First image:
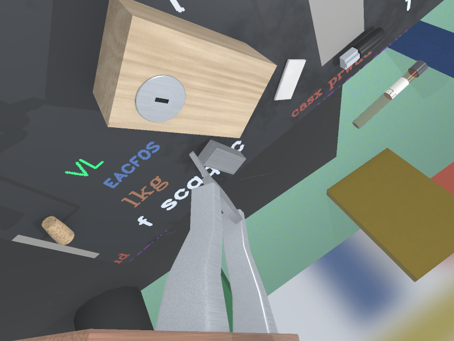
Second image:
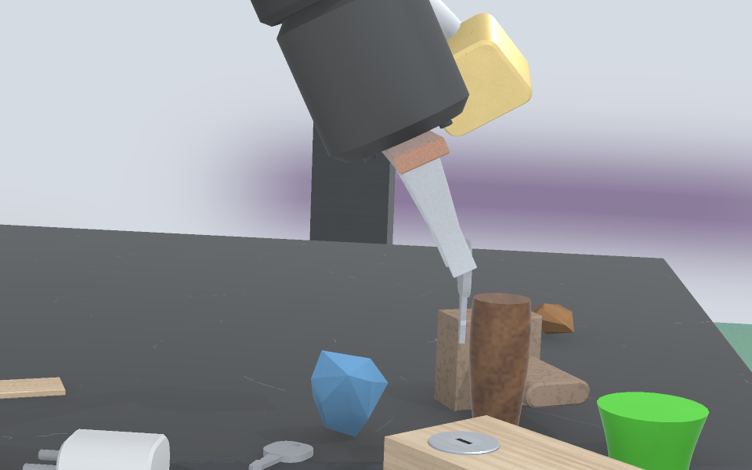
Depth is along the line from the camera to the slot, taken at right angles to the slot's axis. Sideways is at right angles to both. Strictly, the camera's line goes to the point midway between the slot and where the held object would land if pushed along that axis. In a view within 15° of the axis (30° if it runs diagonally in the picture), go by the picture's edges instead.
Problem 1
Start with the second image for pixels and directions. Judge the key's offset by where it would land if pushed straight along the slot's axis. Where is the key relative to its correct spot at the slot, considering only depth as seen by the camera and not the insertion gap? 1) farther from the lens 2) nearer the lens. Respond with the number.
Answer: 2
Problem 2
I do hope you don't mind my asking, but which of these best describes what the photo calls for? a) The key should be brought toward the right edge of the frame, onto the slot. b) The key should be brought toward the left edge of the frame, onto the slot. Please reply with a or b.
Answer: a
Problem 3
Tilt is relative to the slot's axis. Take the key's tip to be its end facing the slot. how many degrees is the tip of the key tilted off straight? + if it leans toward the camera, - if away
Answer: -3°
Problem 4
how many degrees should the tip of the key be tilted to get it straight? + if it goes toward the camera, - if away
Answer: +3°
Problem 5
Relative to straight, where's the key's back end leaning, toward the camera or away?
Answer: It's leaning toward the camera.
